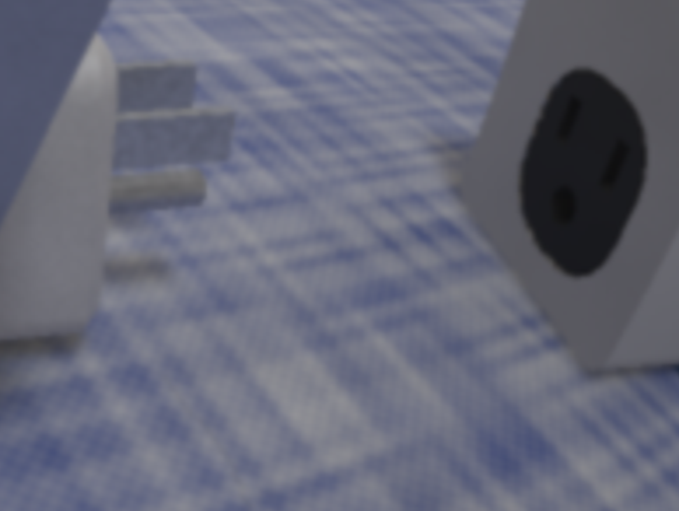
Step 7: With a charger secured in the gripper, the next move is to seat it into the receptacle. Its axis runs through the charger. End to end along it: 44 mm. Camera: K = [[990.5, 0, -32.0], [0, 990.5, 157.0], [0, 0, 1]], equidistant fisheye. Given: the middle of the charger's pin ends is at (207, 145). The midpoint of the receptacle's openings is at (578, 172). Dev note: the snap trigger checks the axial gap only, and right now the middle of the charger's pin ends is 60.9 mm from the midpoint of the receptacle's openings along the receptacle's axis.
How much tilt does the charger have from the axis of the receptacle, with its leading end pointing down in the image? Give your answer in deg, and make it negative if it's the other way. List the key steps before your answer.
Leading end at (207, 145)
10 mm back along its center line: (128, 151)
If it were straight, that would be at (128, 140)
The difference has a component of 10.8 px down in the image
At about 8.45 px/mm, that's 10.8 / 8.45 = 1.3 mm
Its rear end leans asin(1.3 / 10) = 7° that way, so its leading end points up in the image
Answer: -7

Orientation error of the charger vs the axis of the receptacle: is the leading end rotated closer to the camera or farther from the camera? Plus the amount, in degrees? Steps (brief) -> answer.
Leading end at (207, 145)
10 mm back along its center line: (128, 151)
If it were straight, that would be at (128, 140)
The difference has a component of 0.3 px closer to the camera
At about 2.25 px/mm, that's 0.3 / 2.25 = 0.1 mm
Its rear end leans asin(0.1 / 10) = 1° that way, so its leading end points farther from the camera
Answer: farther, 1 degree
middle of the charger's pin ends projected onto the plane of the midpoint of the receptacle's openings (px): (586, 169)
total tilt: 7 degrees
